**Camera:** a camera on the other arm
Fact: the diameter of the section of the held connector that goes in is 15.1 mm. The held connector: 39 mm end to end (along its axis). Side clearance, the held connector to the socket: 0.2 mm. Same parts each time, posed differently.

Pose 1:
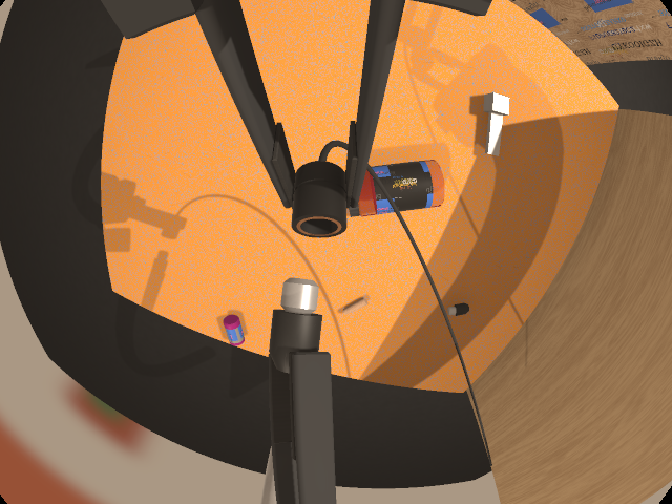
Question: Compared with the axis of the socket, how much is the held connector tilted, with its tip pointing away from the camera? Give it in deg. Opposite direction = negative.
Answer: -9.9
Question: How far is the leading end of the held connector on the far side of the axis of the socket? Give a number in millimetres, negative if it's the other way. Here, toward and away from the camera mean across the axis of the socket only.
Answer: 9.5
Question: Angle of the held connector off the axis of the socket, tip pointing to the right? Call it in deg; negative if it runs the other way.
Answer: 5.4
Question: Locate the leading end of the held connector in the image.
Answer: [301, 279]

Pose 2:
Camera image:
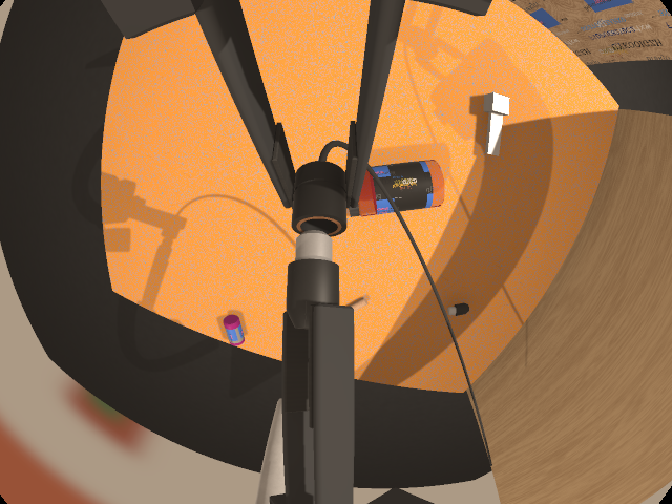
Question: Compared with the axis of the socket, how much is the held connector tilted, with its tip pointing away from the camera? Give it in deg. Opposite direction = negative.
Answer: 0.0
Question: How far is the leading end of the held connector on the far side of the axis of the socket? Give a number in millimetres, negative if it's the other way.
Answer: 4.3
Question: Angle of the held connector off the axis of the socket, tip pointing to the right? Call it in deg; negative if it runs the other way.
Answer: 0.0
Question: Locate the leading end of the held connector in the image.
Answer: [314, 235]

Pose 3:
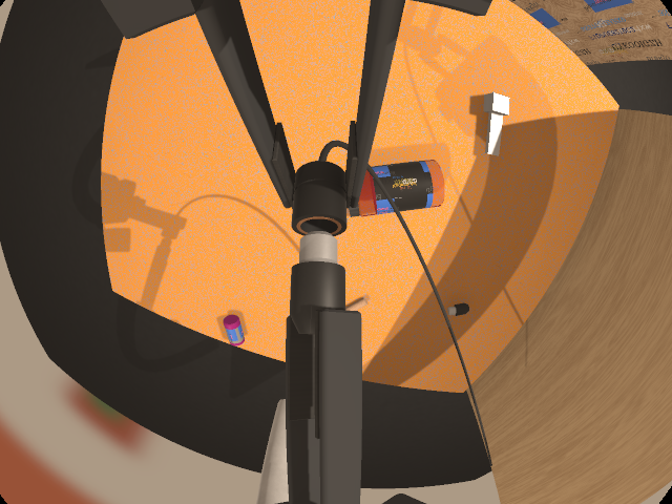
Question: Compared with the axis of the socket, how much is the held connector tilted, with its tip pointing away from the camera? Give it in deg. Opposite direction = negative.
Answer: 0.0
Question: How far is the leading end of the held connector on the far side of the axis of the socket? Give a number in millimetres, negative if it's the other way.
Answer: 0.0
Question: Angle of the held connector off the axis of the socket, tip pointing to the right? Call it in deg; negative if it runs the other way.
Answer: 0.0
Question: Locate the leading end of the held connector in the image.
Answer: [318, 236]

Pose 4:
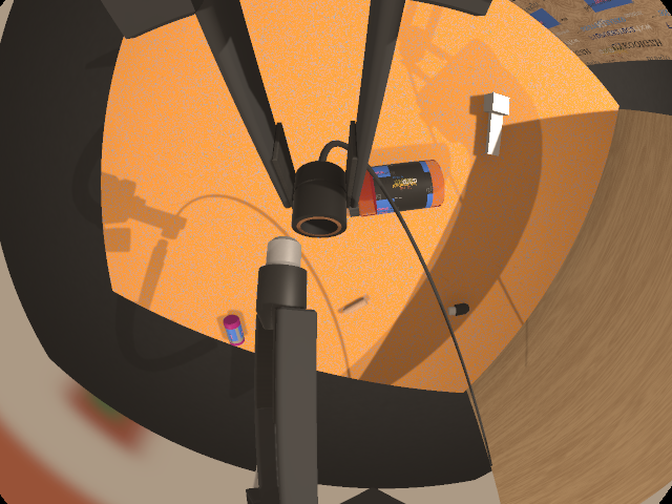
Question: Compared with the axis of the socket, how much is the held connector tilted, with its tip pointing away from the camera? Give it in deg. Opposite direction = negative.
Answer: 0.1
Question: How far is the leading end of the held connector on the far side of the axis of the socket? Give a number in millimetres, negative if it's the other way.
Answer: 10.6
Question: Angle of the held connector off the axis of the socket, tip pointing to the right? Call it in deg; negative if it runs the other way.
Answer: -0.1
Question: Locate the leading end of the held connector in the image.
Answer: [284, 240]

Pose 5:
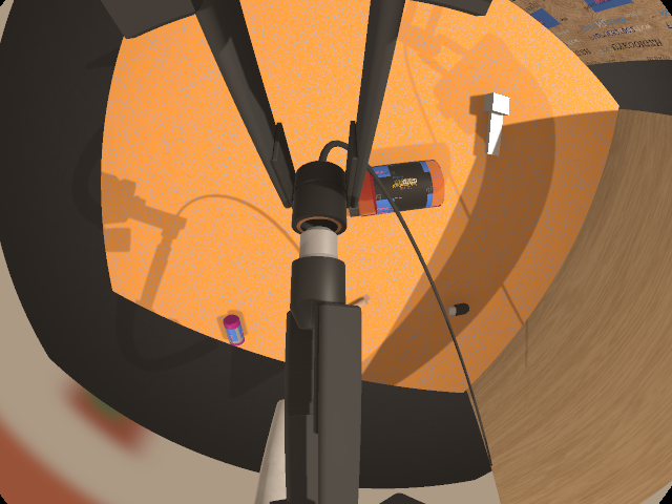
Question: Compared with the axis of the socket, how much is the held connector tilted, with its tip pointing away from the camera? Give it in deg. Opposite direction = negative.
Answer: 0.0
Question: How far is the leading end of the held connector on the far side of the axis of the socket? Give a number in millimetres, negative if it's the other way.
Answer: 0.0
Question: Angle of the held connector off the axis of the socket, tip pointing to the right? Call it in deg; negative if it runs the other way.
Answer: -0.1
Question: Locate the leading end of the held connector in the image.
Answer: [319, 231]

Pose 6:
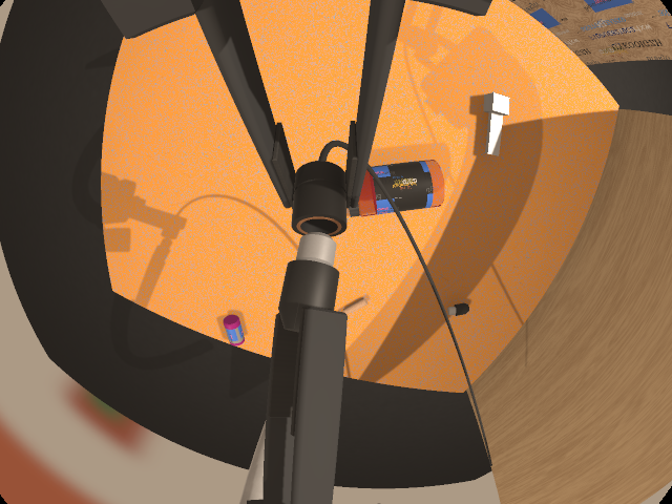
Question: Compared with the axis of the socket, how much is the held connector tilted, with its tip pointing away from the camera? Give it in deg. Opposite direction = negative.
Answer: 1.8
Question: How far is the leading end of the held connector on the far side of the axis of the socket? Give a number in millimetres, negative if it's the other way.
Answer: 1.9
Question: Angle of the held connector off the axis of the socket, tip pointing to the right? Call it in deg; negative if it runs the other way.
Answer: 8.6
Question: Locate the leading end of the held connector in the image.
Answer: [319, 237]

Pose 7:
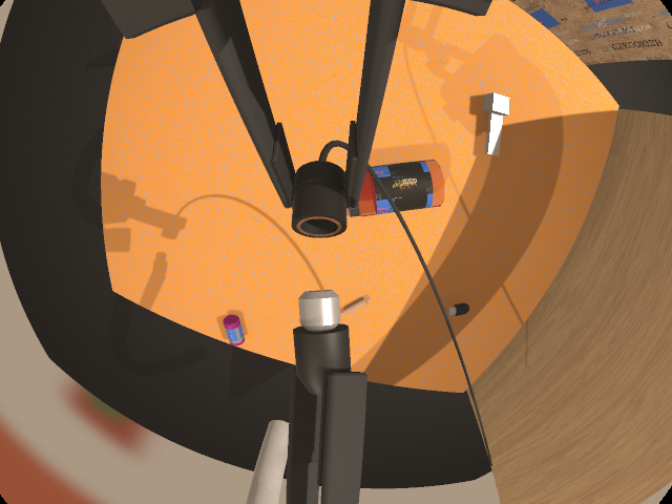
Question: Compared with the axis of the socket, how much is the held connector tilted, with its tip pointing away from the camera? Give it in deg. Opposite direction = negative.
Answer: -14.0
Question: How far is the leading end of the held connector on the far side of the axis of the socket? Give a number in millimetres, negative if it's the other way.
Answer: -2.3
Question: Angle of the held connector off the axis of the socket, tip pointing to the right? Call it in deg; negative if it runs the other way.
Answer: -4.2
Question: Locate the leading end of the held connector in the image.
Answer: [318, 291]

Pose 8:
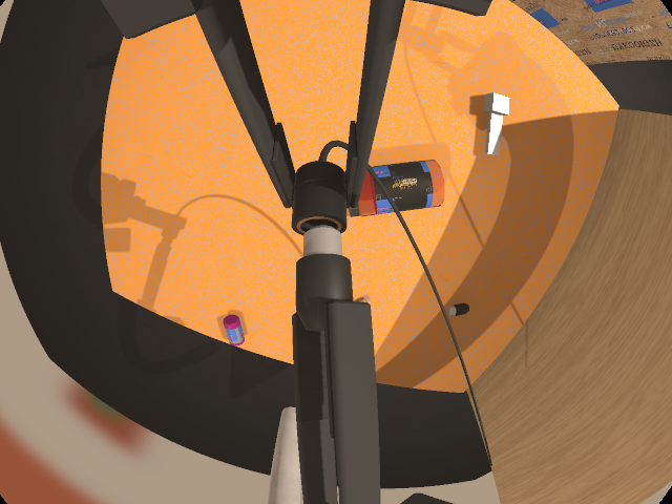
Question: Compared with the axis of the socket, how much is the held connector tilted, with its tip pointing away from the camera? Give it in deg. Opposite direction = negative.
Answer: 3.8
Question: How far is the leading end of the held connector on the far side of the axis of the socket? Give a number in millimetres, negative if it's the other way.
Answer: -1.3
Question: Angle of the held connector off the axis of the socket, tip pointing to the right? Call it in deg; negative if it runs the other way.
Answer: -2.1
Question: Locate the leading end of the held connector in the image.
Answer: [322, 231]
